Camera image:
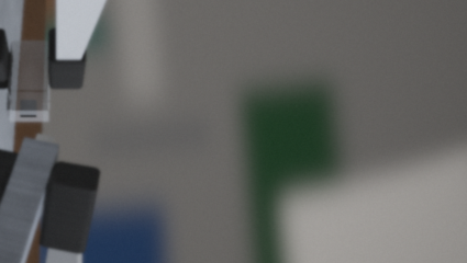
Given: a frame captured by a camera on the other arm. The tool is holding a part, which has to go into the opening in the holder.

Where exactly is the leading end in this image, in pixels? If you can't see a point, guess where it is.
(46, 136)

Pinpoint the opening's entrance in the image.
(28, 116)

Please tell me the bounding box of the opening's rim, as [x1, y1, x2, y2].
[19, 115, 36, 117]

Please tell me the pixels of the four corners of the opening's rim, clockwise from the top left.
(19, 115), (36, 115), (36, 117), (20, 117)

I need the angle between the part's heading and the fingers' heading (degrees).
65°

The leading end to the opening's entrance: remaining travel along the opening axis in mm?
12.3 mm

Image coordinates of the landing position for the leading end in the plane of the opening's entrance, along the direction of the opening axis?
(46, 91)

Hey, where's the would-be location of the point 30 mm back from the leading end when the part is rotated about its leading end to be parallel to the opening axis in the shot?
(45, 260)

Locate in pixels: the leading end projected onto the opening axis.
(27, 155)

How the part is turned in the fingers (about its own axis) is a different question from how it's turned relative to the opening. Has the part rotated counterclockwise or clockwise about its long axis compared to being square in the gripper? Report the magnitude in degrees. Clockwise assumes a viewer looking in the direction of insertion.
Can't tell exactly from this view: probably between 16° clockwise and 13° counterclockwise. A closer look or another angle would help.

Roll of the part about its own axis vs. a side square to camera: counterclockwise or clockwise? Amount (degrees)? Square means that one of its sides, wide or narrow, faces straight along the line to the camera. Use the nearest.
Hard to tell from this view: probably between 13° clockwise and 16° counterclockwise. A closer look or another angle would help.

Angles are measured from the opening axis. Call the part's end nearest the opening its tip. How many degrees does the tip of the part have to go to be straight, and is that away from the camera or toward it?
28°, toward the camera

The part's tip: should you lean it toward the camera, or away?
toward

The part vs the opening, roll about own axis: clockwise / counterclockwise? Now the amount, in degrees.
Unclear from this view: somewhere between 26° clockwise and 3° counterclockwise. A closer look or another angle would help.

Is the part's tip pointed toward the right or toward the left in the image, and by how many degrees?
Toward the right, 13°

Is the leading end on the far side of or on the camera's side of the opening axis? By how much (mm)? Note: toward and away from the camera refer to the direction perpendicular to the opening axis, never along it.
camera's side, 18.3 mm
